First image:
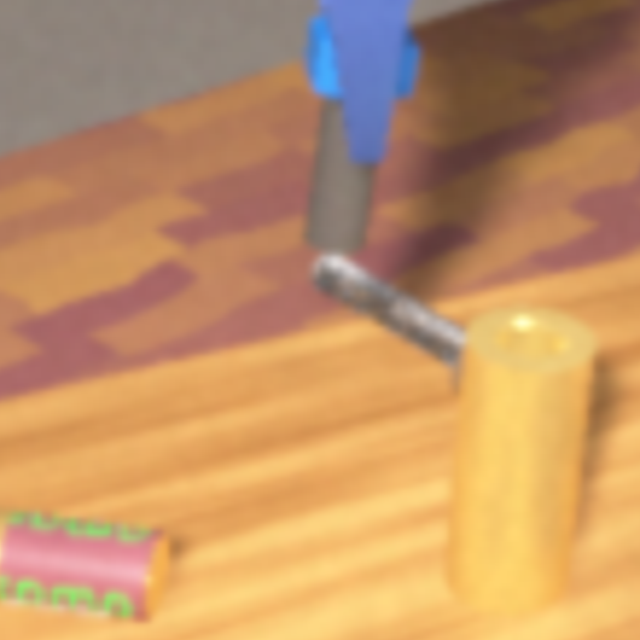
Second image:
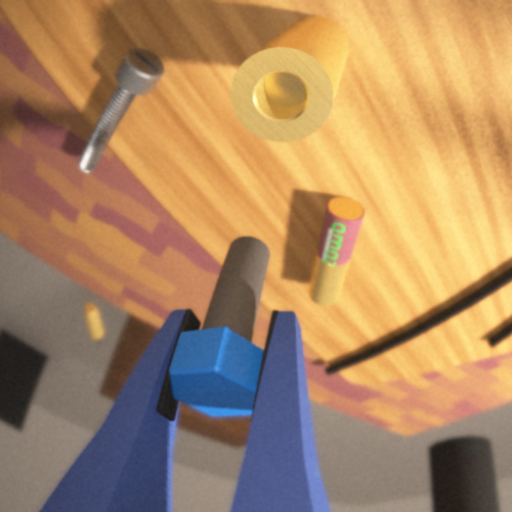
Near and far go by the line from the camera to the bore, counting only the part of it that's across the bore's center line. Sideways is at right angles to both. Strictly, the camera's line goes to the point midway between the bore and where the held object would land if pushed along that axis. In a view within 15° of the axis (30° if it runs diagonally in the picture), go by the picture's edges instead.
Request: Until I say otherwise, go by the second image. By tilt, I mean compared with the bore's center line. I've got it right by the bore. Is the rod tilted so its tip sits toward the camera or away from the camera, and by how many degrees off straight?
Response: Tip away from the camera, 5.1°
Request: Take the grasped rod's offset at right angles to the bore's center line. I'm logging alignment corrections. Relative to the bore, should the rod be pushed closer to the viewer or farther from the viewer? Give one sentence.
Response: It should be pushed closer to the viewer.
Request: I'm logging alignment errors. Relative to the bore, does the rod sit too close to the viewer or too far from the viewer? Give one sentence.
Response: It sits too far from the viewer.
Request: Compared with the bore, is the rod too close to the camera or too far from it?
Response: Too far
